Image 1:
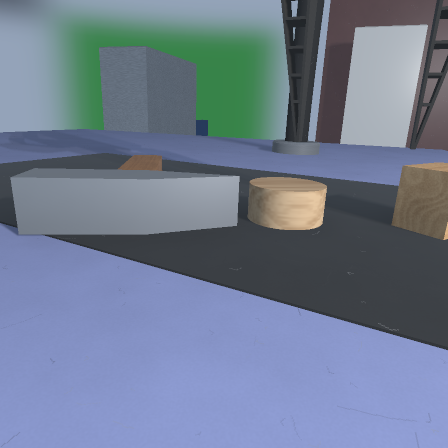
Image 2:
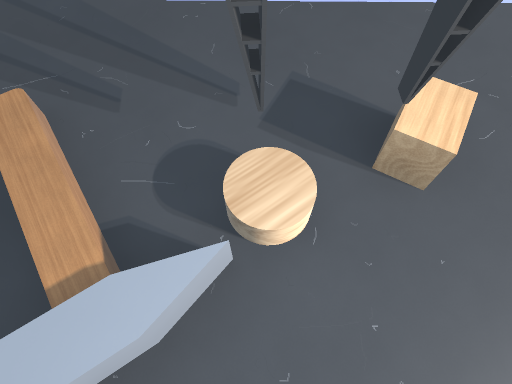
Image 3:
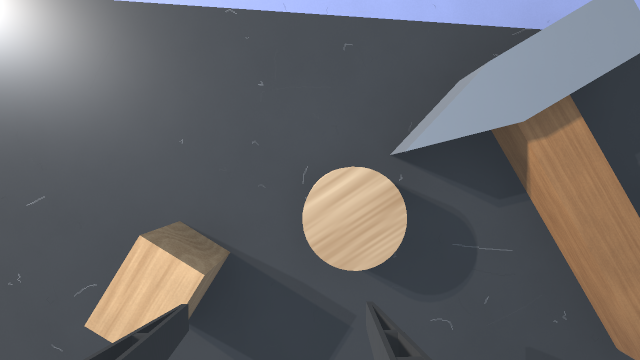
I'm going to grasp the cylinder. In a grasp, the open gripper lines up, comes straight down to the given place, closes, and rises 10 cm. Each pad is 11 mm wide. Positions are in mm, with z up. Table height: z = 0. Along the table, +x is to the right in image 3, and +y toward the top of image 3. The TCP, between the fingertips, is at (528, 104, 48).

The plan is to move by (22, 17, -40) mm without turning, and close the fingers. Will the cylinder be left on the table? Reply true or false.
true

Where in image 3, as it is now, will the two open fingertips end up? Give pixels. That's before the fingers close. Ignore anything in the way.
(262, 250) and (398, 248)

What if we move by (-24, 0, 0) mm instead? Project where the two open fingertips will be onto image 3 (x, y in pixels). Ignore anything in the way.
(127, 317) and (305, 314)

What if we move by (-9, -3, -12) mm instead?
(179, 311) and (342, 309)
